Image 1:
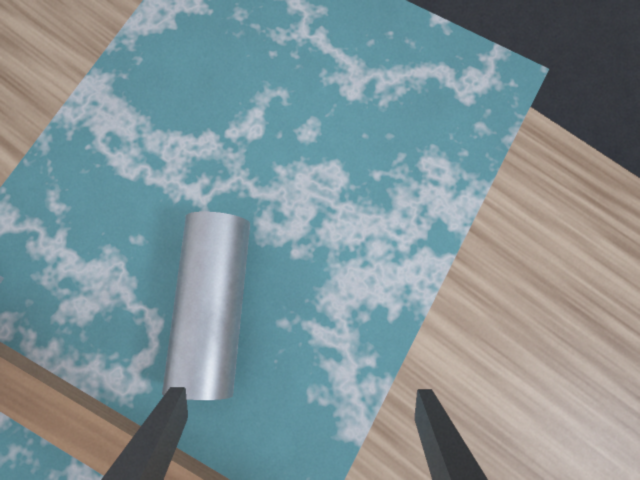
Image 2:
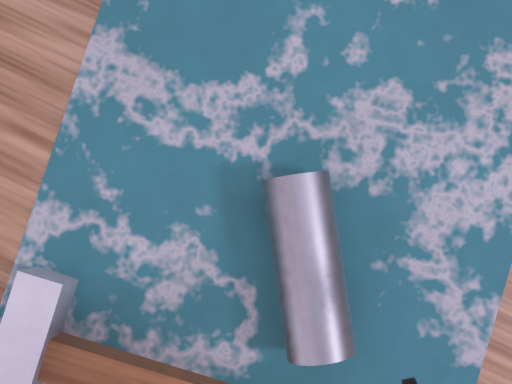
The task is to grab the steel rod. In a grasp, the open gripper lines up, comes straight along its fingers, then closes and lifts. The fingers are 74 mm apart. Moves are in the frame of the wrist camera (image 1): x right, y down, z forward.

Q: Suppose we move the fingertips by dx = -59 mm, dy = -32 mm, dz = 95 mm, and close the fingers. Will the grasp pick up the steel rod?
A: No.

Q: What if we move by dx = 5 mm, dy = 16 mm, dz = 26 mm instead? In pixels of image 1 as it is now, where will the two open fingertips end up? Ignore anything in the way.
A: (221, 417) and (414, 418)

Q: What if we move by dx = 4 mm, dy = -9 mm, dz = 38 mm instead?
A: (226, 345) and (406, 346)

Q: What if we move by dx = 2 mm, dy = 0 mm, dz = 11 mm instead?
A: (201, 390) and (413, 391)

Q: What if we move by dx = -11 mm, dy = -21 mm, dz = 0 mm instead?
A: (151, 335) and (380, 338)

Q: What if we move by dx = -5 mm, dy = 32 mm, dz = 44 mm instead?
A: (207, 439) and (381, 440)

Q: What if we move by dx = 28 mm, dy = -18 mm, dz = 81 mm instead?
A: (291, 307) and (436, 308)

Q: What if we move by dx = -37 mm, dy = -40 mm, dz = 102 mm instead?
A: (176, 261) and (308, 263)

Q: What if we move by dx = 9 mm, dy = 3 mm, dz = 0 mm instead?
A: (214, 410) and (442, 412)
